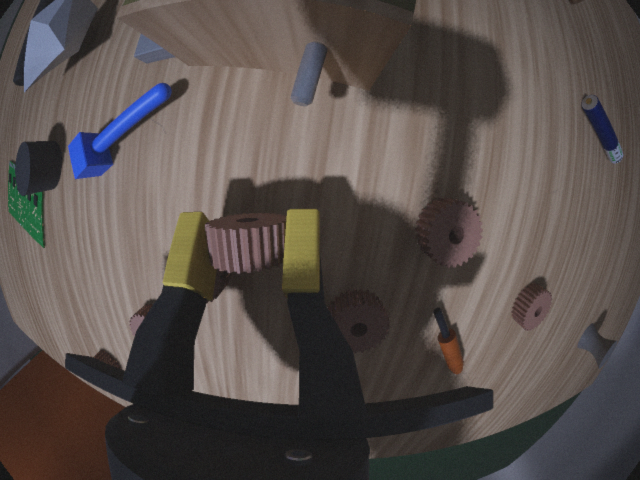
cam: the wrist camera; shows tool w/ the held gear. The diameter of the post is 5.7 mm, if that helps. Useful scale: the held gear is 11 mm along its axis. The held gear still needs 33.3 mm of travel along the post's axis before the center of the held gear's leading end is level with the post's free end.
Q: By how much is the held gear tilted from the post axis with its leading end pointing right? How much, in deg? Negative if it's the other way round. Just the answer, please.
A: -13
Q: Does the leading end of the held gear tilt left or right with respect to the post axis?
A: Left
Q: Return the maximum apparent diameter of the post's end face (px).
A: 14 px
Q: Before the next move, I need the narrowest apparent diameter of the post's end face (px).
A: 4 px
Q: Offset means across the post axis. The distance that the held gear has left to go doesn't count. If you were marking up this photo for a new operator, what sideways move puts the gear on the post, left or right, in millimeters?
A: Right, 6.9 mm
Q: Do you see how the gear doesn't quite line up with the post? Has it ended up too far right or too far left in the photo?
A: It's ended up too far left.
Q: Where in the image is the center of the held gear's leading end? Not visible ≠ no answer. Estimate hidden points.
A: (247, 219)
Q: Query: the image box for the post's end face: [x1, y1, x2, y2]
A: [293, 101, 307, 106]
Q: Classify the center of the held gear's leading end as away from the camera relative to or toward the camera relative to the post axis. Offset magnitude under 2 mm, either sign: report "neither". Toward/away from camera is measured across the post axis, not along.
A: Away
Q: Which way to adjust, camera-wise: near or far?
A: Near.
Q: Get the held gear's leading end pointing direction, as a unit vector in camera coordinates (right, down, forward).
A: [0.00, -0.96, -0.27]
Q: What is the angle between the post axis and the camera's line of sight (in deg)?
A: 75 degrees
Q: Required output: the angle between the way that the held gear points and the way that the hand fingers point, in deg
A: 42 degrees
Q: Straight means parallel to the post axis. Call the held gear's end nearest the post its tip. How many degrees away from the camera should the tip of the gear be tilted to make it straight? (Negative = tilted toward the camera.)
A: -3°
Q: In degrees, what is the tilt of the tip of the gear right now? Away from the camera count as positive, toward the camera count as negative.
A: +3°
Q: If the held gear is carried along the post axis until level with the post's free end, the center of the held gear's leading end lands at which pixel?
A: (272, 104)
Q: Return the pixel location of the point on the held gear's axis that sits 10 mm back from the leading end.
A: (249, 253)
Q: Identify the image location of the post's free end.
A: (300, 104)
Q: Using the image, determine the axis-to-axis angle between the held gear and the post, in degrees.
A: 14 degrees
